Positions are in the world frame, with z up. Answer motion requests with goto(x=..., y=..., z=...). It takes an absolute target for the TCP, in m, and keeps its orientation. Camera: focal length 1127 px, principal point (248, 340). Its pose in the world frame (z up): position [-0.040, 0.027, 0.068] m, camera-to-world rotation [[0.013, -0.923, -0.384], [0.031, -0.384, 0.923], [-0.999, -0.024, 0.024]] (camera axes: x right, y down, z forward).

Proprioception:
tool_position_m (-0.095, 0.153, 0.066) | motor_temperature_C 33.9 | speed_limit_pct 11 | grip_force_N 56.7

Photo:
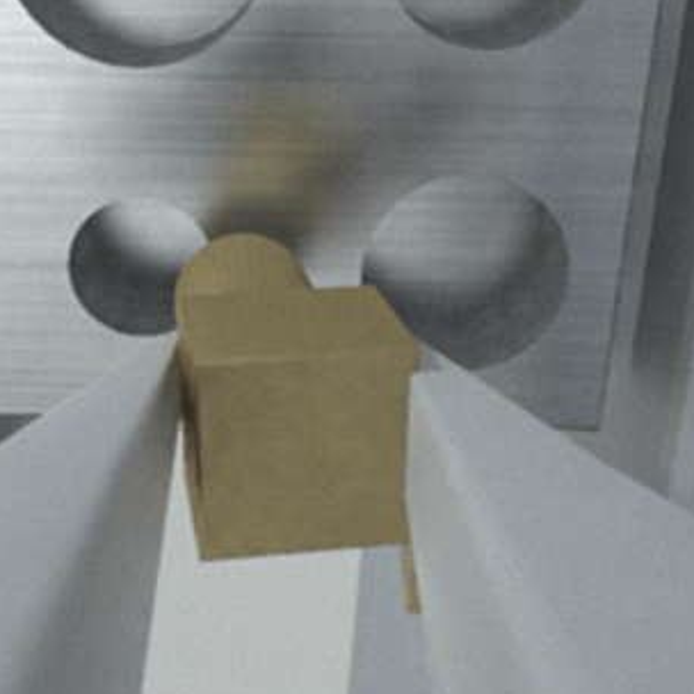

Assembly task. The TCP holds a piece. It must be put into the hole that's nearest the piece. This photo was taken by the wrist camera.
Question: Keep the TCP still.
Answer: goto(x=-0.095, y=0.153, z=0.066)
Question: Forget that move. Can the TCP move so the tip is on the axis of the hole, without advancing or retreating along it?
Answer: goto(x=-0.095, y=0.153, z=0.082)
